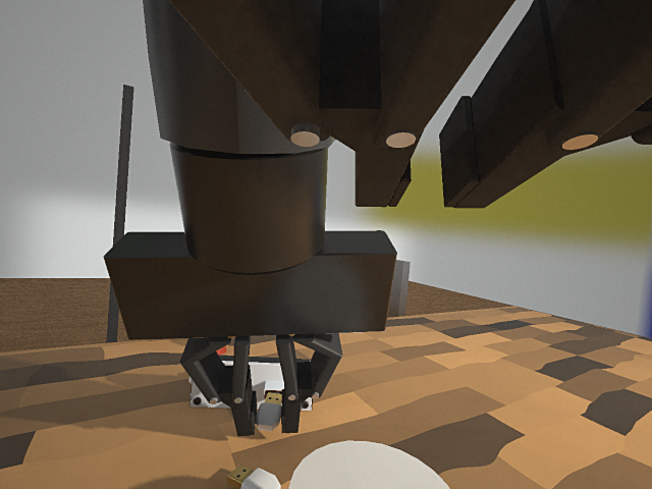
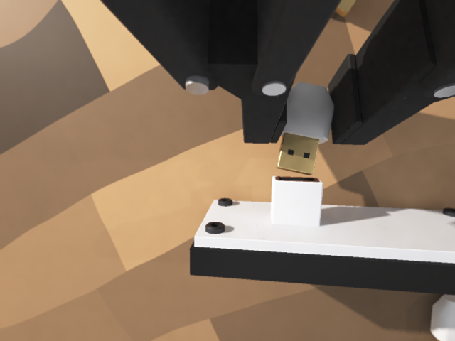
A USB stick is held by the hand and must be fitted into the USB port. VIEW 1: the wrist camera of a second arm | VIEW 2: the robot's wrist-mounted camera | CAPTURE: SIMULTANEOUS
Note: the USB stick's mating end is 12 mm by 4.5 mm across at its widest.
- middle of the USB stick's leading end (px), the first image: (275, 395)
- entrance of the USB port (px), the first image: (273, 394)
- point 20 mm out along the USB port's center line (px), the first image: (272, 408)
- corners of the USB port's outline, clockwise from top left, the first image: (266, 391), (281, 392), (281, 397), (265, 397)
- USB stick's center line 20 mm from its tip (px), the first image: (268, 416)
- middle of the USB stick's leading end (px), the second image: (293, 171)
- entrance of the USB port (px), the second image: (296, 179)
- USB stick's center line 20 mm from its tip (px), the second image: (305, 115)
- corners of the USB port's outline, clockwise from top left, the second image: (278, 177), (313, 178), (316, 181), (279, 180)
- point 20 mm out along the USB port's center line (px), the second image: (300, 120)
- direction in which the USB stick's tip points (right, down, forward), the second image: [-0.22, 0.97, -0.09]
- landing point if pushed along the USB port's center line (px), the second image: (293, 179)
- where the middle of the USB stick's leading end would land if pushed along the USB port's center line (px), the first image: (275, 393)
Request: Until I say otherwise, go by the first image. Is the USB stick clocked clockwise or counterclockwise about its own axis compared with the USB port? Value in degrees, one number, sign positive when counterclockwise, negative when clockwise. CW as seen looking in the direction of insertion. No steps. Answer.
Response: 2
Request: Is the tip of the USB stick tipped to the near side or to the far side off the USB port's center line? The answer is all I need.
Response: near side
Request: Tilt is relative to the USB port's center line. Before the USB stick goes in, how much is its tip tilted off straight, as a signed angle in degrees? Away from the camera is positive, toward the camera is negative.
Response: -18°
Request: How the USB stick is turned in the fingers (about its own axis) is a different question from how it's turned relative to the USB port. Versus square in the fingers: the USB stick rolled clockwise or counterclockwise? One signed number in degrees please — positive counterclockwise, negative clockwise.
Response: -1
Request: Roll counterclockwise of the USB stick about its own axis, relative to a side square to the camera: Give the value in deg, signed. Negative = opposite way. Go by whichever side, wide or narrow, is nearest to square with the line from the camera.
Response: 14
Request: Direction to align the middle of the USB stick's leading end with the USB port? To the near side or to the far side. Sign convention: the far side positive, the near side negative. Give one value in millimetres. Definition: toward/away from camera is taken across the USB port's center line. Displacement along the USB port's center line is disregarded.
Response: 1.0
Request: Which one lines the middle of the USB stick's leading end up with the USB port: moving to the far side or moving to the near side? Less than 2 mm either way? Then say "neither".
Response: neither
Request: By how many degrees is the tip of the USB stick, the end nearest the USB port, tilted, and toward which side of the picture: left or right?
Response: 10° to the right
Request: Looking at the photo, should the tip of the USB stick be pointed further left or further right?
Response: It should be pointed further left.
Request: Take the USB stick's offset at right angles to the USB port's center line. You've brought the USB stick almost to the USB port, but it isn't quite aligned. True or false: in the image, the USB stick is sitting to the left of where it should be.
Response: False
